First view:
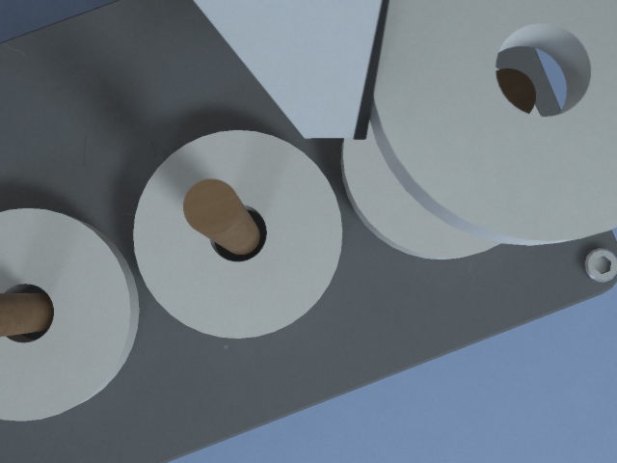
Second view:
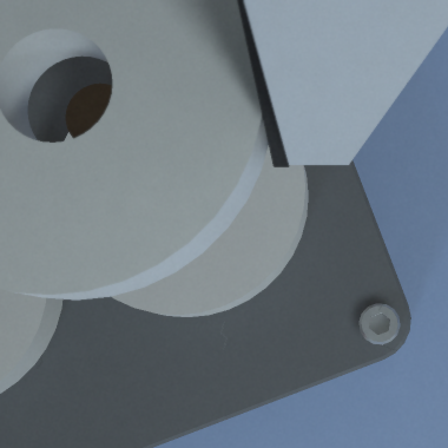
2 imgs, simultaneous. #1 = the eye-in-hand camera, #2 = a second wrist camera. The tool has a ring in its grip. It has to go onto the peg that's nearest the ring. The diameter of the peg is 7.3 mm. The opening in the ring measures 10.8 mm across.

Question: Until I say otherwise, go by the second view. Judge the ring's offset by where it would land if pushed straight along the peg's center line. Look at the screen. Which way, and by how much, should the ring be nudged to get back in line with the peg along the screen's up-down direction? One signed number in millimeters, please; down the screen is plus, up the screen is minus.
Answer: -0.9 mm
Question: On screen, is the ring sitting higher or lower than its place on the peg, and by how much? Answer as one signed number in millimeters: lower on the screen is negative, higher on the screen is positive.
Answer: -0.9 mm
